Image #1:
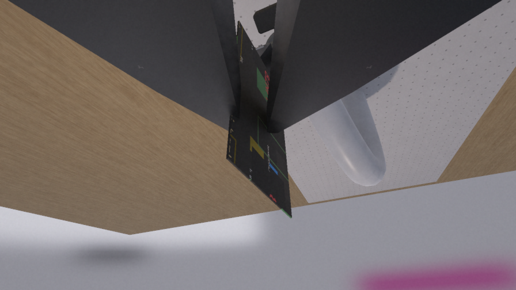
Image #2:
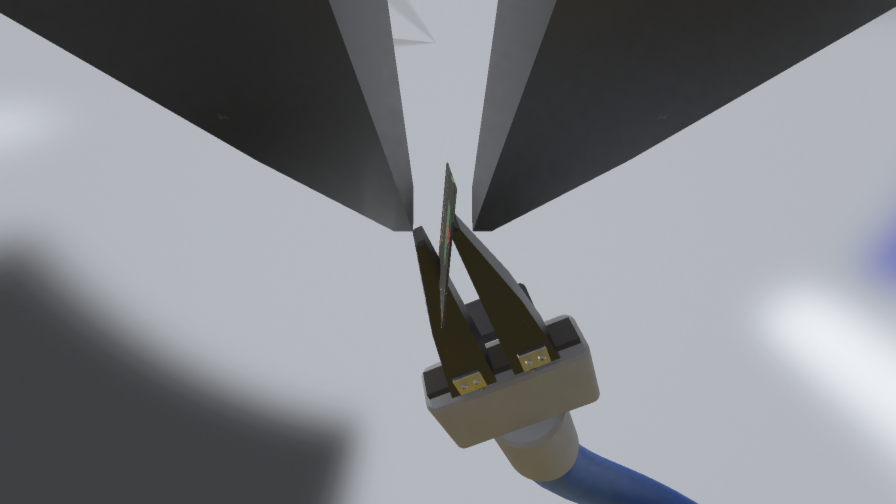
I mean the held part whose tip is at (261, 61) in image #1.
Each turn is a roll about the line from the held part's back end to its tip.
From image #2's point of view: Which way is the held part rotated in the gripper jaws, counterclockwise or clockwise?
Clockwise

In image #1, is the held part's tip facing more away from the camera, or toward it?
Away

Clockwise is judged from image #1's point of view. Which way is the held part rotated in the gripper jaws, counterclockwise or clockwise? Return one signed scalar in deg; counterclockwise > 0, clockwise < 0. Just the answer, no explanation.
27.5
